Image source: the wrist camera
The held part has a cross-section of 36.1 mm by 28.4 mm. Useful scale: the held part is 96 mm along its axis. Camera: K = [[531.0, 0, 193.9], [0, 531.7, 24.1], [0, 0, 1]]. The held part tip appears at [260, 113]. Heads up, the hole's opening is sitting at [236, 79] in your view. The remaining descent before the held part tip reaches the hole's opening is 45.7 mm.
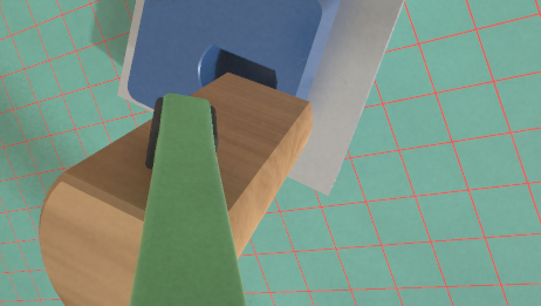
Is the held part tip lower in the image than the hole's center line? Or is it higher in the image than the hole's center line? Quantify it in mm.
Higher, 6.5 mm
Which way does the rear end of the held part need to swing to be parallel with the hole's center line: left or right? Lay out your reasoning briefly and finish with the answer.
Tip at [260, 113]
50 mm back along its center line: [209, 165]
If it were straight, that would be at [197, 181]
The difference has a component of 10.9 px right
At about 3.57 px/mm, that's 10.9 / 3.57 = 3.1 mm
Its rear end leans asin(3.1 / 50) = 4° that way, so its tip points left
Final answer: Left
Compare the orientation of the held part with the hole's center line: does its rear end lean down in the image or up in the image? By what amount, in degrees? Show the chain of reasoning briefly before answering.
Tip at [260, 113]
50 mm back along its center line: [209, 165]
If it were straight, that would be at [197, 181]
The difference has a component of 18.6 px up in the image
At about 3.46 px/mm, that's 18.6 / 3.46 = 5.4 mm
Its rear end leans asin(5.4 / 50) = 6° that way, so its tip points down in the image
Final answer: Up, 6°
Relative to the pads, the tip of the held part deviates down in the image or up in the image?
Down
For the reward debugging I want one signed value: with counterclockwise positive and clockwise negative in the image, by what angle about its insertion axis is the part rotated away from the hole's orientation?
2°
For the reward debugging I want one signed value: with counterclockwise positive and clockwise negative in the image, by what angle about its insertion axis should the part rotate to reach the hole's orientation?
-2°
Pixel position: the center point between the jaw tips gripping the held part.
[167, 192]
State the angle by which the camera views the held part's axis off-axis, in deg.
22°
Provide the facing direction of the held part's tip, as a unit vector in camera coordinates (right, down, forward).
[0.38, -0.11, 0.92]
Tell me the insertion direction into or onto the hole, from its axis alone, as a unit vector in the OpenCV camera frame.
[0.44, -0.21, 0.87]
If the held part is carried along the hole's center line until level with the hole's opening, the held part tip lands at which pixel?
[296, 74]
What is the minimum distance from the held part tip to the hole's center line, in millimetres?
28.1 mm
